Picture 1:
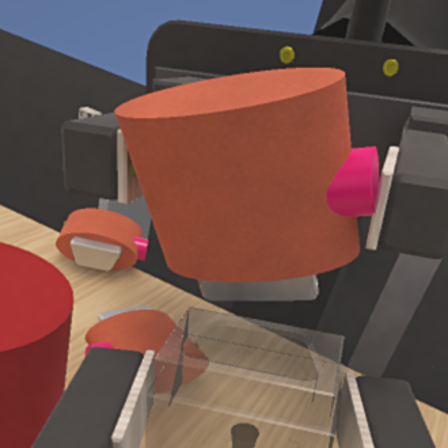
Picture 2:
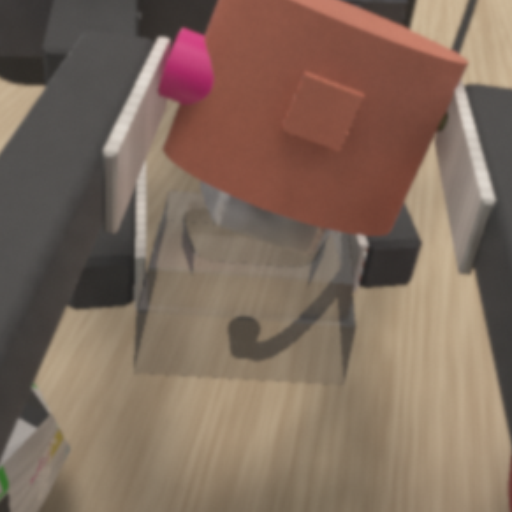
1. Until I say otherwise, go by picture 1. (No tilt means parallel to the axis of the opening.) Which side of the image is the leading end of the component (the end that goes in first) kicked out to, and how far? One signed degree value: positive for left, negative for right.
-16°

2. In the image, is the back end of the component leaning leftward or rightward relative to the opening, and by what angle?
Leftward, 16°

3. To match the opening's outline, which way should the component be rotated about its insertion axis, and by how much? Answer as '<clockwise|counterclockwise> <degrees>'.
counterclockwise 3

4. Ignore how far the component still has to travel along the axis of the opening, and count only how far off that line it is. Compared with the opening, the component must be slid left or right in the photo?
Left

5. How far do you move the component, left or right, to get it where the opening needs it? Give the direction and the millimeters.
0.7 mm left

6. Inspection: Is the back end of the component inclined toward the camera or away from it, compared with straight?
The back end is inclined 8° toward the camera.

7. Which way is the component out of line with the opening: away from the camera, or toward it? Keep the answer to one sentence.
It is out of line away from the camera.

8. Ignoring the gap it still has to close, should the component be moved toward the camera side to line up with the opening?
Yes

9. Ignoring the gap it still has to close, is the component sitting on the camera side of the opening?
No
